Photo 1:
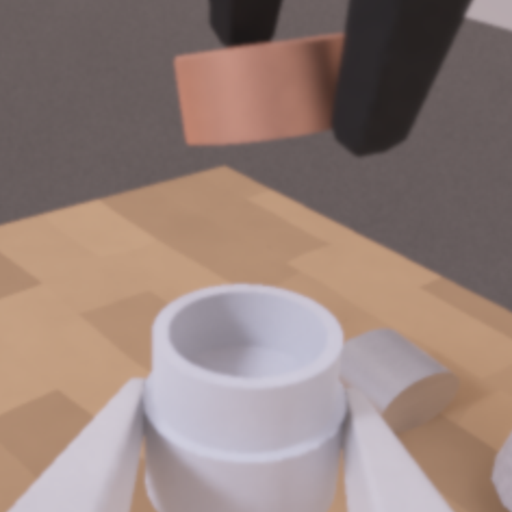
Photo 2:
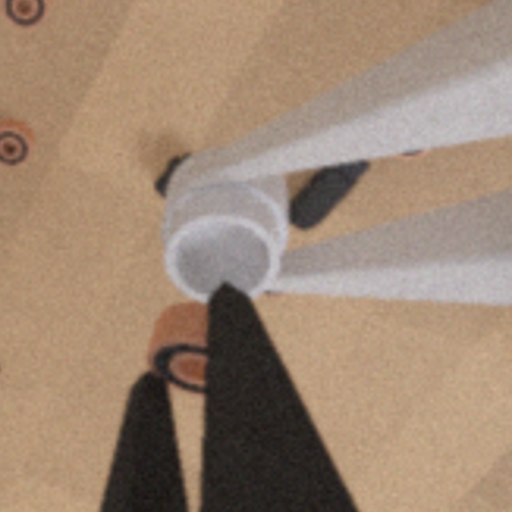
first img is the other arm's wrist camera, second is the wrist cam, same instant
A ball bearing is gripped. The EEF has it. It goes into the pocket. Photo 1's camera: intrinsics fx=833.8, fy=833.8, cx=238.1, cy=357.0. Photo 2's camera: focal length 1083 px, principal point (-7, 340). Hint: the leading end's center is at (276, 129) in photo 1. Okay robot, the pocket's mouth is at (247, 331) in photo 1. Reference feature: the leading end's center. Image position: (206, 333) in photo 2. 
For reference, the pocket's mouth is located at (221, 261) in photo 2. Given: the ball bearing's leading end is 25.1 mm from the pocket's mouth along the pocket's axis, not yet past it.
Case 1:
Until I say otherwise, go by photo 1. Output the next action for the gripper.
Tilt the ball bearing's tail end 10° right and 14° towards the camera, pivoting on its leading end. Move the ball bearing 2.0 mm left and 1.3 mm towards the camera. Then push it straight in.
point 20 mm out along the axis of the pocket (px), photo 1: (255, 177)
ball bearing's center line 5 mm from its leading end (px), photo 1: (270, 80)
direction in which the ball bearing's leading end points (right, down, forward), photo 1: [0.13, 0.93, 0.34]
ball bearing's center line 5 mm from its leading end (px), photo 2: (200, 354)
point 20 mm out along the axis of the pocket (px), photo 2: (217, 322)
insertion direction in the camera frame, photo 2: [0.20, -0.65, 0.73]
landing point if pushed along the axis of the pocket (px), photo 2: (212, 255)
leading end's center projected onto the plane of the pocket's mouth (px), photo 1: (264, 326)
